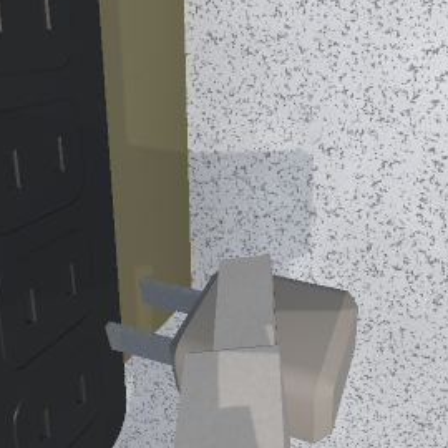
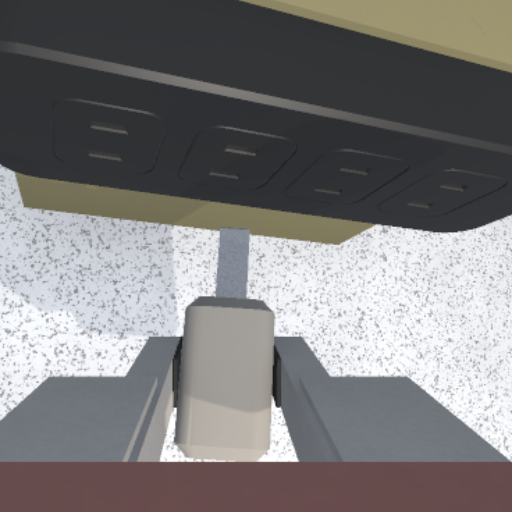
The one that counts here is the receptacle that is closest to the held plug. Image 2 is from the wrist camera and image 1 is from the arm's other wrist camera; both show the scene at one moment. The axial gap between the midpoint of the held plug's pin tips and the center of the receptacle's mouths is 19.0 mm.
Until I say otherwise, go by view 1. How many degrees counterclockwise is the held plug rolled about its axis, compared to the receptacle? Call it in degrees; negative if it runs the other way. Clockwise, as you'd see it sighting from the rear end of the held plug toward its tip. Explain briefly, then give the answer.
Across its tip, its midline runs from x=106, y=337 to x=143, y=287
Matched to the receptacle, that would run from x=105, y=329 to x=144, y=295
So it's rolled about 17° counterclockwise
=> 17

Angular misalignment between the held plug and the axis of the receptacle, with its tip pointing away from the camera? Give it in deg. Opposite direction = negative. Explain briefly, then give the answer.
If it were straight, the held plug would be seen about 60° from end-on
It's seen about 62° from end-on
Its rear end leans 62 - 60 = 2° away from the camera, so its tip points toward the camera
=> -2

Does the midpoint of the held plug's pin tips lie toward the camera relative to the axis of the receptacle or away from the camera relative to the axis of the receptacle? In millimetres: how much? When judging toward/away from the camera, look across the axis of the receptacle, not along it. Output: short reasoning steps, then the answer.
View 1: tip at x=126, y=311, receptacle at x=50, y=294
View 2: tip at x=234, y=238, receptacle at x=233, y=162
Let g be the gap along the axis, d the offset away from view 1's camera, and s the offset downward in view 1
s ≈ 0.3 mm
In view 1 it looks 14.9 mm out along the axis: 0.8 g + 0.6 d = 14.9
In view 2 it looks 0.3 mm across the axis (right is positive): -0.79 d - 0.61 s = 0.3
Solving: g = 19.1 mm, d = -0.6 mm
=> 0.6 mm toward

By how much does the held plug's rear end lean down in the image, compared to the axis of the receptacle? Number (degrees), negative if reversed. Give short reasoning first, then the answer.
Tip at x=126, y=311
30 mm back along its center line: x=264, y=346
If it were straight, that would be at x=265, y=339
The difference has a component of 6.9 px down in the image
At about 5.51 px/mm, that's 6.9 / 5.51 = 1.3 mm
Its rear end leans asin(1.3 / 30) = 2° that way, so its tip points up in the image
=> 2
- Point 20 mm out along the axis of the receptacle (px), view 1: x=132, y=311
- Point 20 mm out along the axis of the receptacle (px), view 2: x=232, y=243
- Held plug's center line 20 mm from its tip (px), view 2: x=228, y=326
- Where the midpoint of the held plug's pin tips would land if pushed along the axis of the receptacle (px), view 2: x=235, y=161
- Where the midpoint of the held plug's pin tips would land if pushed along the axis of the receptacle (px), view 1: x=48, y=295

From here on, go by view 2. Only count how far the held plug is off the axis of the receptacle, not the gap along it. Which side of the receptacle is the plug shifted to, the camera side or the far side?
The camera side, 0.7 mm.

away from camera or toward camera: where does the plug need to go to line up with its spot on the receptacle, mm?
away from camera, 0.7 mm

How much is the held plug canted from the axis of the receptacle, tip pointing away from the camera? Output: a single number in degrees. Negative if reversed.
1

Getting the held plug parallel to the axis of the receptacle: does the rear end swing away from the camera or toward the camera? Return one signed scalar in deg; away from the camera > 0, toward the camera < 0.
1
